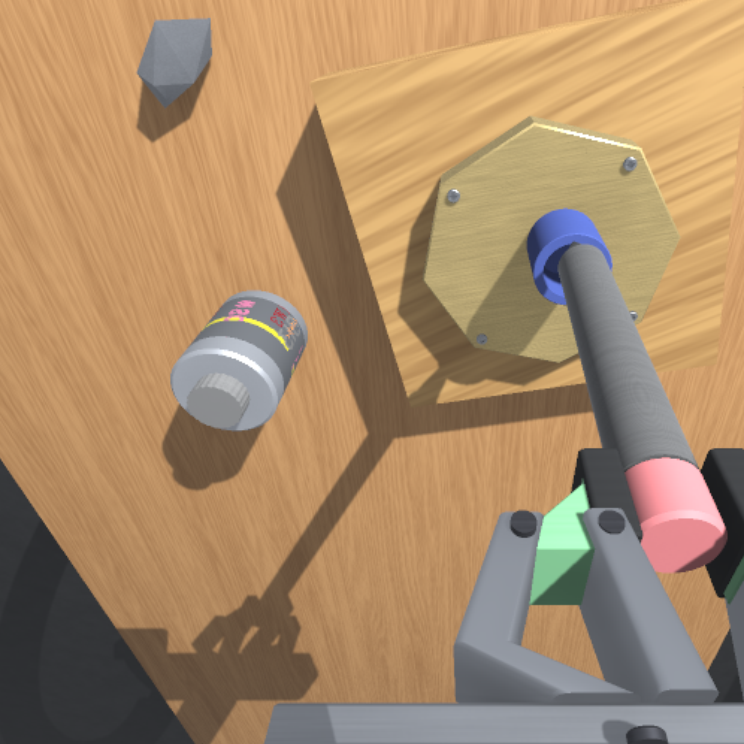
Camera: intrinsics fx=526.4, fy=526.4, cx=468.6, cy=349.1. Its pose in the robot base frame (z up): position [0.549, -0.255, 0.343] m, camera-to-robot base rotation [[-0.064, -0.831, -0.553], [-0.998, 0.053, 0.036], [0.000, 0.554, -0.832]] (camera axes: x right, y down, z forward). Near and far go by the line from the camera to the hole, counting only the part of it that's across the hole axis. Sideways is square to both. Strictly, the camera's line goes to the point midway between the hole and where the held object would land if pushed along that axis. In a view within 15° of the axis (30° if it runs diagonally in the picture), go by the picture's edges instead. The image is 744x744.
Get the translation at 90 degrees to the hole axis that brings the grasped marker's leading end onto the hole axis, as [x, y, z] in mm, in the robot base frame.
[-14.2, -0.6, 0.0]
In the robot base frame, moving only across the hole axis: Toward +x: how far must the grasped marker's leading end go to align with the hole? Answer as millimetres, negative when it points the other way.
-14.2
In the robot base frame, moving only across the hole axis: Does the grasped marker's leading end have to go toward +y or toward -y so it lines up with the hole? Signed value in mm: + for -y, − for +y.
0.6
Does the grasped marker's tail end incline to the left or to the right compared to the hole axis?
left
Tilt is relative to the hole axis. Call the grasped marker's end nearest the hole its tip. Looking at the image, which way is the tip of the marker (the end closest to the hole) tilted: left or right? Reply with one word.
right
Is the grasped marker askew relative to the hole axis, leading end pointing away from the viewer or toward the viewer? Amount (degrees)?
1° away
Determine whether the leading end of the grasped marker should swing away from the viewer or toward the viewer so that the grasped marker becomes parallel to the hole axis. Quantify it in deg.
1° toward
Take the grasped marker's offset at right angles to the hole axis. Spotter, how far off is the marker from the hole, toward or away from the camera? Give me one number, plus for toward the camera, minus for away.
+13.4 mm
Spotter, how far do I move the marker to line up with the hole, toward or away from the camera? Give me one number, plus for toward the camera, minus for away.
-13.4 mm
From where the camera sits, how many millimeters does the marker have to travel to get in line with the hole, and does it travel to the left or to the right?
4.8 mm, to the left
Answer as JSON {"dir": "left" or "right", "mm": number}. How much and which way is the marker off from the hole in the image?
{"dir": "right", "mm": 4.8}
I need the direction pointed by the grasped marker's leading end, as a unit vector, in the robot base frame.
[-0.01, -0.03, -1.00]
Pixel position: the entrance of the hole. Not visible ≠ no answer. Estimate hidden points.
(572,271)
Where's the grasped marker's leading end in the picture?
(573,243)
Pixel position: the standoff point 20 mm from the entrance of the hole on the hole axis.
(580,292)
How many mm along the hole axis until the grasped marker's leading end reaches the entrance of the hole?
2.8 mm
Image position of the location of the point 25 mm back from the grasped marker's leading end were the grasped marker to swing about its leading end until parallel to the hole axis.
(584,268)
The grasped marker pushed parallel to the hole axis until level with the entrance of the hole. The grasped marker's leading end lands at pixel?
(572,240)
